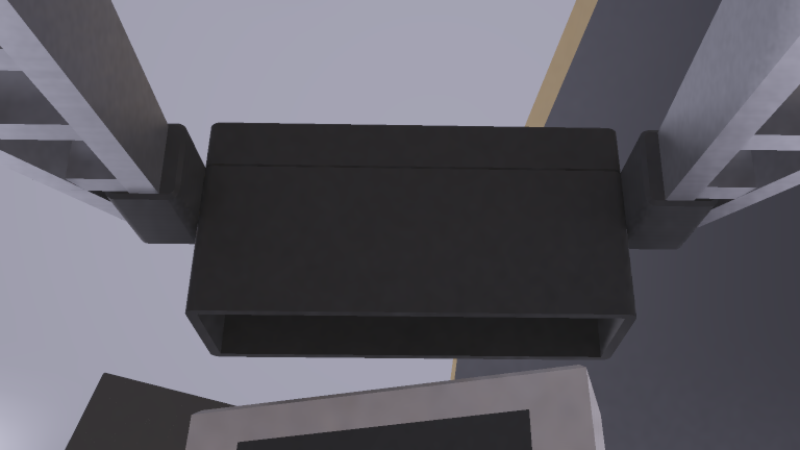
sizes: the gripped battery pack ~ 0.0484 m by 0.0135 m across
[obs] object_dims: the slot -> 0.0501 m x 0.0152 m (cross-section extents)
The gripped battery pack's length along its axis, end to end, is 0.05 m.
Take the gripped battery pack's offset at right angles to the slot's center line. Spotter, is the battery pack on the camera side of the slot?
No
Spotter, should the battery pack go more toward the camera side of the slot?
Yes
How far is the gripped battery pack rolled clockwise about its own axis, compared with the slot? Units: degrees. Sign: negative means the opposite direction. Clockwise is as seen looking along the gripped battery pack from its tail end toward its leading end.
-17
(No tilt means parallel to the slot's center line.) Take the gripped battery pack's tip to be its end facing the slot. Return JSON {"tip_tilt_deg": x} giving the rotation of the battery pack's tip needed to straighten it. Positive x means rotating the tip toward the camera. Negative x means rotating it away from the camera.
{"tip_tilt_deg": 10}
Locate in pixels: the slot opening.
(411, 337)
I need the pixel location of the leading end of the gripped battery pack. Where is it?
(396, 408)
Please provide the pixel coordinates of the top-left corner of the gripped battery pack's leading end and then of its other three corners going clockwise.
(201, 410), (579, 364), (592, 406), (241, 445)
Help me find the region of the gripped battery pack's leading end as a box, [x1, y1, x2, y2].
[201, 364, 592, 445]
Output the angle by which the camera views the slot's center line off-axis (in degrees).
72
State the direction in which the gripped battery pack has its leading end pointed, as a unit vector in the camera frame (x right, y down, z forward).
[0.00, -0.78, 0.62]
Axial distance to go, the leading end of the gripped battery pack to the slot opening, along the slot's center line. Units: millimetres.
8.1 mm
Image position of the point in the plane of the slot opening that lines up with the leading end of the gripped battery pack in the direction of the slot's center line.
(398, 345)
